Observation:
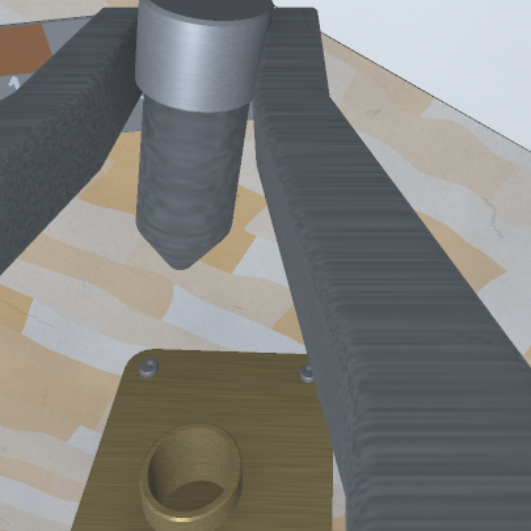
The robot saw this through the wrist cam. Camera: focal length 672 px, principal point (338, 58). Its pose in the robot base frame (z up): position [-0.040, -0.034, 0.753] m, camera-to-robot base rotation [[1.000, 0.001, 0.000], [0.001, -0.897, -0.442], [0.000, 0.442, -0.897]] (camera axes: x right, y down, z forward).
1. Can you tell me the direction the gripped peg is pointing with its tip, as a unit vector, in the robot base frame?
[-0.18, -0.98, 0.00]

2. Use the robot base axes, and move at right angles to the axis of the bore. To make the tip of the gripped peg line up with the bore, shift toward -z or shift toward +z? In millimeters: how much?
+z, 2.4 mm

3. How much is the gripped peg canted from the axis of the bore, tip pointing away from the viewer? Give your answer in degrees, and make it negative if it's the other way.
2

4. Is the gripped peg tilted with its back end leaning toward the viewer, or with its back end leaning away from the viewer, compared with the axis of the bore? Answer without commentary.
toward

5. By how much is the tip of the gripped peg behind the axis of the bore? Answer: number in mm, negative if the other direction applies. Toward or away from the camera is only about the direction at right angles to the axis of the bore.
2.3

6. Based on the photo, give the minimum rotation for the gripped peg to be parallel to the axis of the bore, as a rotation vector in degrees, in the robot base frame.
[0, 0, 8]

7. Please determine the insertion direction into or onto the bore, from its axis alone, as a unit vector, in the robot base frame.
[-0.05, -1.00, 0.00]

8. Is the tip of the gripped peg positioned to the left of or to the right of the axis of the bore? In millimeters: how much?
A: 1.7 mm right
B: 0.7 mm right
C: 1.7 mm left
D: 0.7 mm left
B

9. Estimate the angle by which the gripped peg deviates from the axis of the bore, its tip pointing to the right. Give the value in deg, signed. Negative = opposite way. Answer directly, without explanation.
-7

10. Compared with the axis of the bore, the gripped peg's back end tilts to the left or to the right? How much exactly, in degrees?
right, 7 degrees
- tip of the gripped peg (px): (180, 261)
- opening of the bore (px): (191, 467)
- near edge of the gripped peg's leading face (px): (181, 270)
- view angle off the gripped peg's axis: 46 degrees
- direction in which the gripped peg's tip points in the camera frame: [-0.18, 0.88, 0.44]
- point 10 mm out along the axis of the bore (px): (188, 432)
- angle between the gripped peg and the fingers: 90 degrees
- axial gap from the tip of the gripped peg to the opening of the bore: 48.5 mm
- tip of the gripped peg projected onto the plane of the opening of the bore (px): (194, 455)
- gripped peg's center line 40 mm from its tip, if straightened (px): (164, 30)
